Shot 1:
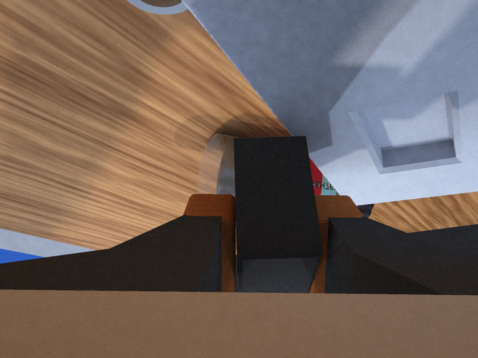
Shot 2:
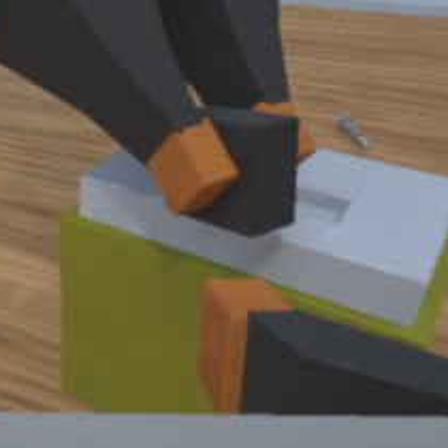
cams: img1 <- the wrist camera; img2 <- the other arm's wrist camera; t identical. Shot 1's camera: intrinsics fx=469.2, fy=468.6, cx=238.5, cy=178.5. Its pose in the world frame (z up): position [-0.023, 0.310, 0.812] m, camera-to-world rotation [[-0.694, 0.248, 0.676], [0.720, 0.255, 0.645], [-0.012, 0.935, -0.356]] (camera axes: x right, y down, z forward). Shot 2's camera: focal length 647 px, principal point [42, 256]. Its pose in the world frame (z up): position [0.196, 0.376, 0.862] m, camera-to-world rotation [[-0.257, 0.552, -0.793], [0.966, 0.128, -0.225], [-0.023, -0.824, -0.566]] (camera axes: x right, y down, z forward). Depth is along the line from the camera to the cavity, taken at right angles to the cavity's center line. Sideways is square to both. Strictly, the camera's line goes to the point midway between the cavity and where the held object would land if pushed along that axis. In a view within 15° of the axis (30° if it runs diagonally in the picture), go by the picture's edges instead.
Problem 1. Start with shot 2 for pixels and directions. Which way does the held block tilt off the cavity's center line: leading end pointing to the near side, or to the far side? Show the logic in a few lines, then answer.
If it were straight, the held block would be seen about 60° from end-on
It's seen about 71° from end-on
Its back end leans 71 - 60 = 11° to the far side, so its leading end points to the near side
=> near side
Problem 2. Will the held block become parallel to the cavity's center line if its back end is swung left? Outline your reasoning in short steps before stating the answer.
Leading end at [227, 218]
20 mm back along its center line: [228, 142]
If it were straight, that would be at [239, 147]
The difference has a component of 12.8 px left
At about 4.22 px/mm, that's 12.8 / 4.22 = 3.0 mm
Its back end leans asin(3.0 / 20) = 9° that way, so its leading end points right
=> no
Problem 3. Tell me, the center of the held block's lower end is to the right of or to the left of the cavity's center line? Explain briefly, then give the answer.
Leading end at [227, 218], cavity at [284, 193]
Gap along the axis ≈ 5.6 mm
Pushed straight in, it lands at [224, 236]
Its miss has a component of 50.8 px left
Scale that way ≈ 3.77 px/mm
Offset = 50.8 / 3.77 = 13.5 mm
=> left
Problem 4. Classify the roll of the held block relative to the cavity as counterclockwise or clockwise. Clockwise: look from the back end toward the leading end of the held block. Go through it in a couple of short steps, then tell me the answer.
Across its leading end, its midline runs from [208, 224] to [246, 213]
Matched to the cavity, that would run from [218, 226] to [237, 211]
So it's rolled about 25° clockwise
=> clockwise
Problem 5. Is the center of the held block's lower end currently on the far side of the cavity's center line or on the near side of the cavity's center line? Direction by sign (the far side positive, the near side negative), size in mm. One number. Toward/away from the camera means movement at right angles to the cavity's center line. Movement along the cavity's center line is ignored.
-28.9
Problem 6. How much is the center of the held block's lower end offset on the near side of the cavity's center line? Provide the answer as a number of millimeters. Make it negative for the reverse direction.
28.9
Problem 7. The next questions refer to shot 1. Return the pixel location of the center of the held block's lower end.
[266, 177]
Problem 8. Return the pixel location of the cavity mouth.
[411, 140]
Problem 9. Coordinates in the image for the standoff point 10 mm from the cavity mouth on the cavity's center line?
[417, 184]
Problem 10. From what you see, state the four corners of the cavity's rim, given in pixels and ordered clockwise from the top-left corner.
[355, 114], [450, 95], [456, 161], [383, 172]
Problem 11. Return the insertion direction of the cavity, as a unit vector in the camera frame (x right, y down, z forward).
[0.01, -0.93, 0.36]
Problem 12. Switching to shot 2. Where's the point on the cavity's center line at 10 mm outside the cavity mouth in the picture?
[291, 162]
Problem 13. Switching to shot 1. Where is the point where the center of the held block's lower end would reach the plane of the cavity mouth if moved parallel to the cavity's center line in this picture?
[266, 155]
